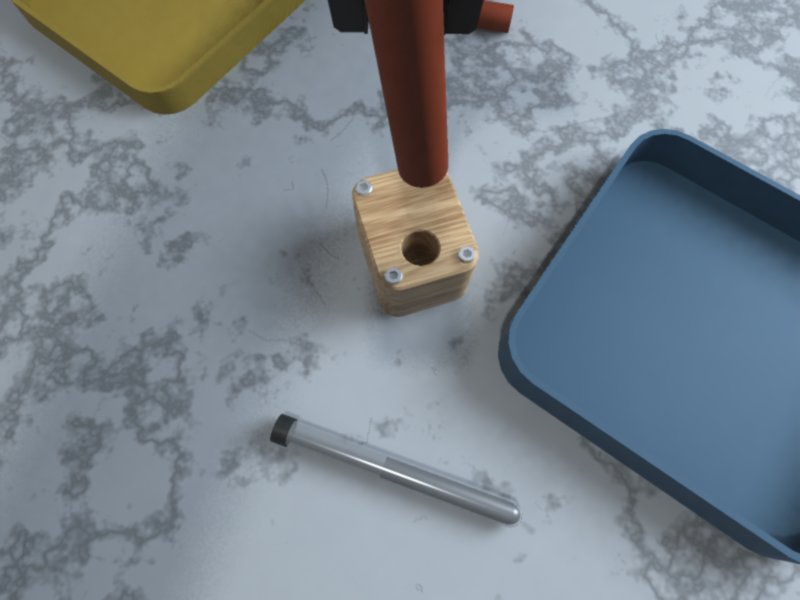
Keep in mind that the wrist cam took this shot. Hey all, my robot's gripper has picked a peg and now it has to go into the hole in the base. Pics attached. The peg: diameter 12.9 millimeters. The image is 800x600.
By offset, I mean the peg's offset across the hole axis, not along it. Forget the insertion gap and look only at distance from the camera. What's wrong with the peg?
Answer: Too close to the camera.
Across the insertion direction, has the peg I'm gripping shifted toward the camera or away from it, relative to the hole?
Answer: It has shifted toward the camera.
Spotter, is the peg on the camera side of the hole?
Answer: Yes
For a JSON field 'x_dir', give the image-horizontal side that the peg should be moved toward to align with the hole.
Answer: right
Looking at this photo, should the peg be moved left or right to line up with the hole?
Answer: It should be moved right.
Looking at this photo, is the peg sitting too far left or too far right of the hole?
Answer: It's sitting too far left.
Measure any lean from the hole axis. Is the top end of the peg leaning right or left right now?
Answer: Left
